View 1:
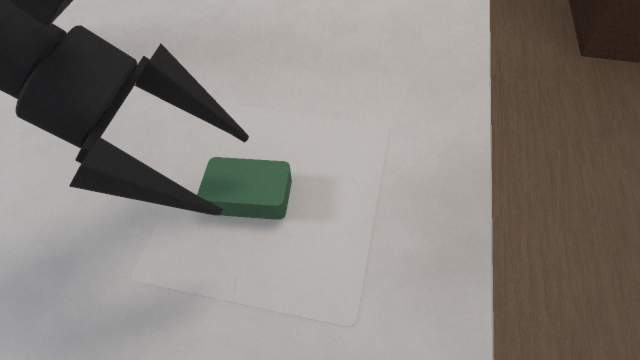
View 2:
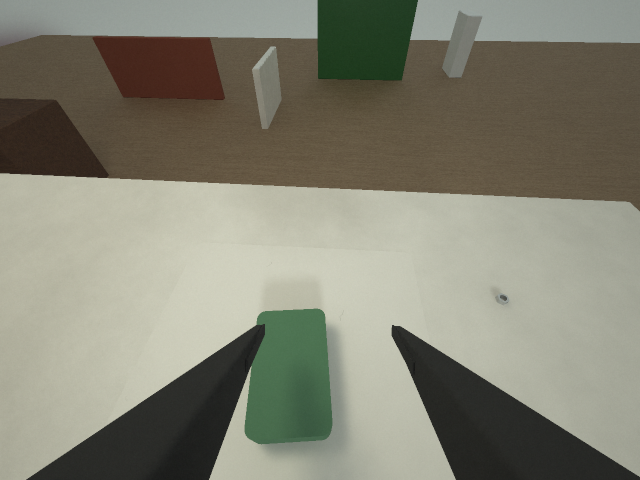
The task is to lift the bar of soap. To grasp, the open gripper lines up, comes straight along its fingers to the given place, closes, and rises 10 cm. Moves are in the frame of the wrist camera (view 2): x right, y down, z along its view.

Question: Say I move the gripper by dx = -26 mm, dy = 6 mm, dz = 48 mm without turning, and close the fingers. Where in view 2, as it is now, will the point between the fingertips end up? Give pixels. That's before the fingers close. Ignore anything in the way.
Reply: (294, 317)

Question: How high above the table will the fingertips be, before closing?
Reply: 33 mm

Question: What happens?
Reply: The fingers miss it, and close on air.
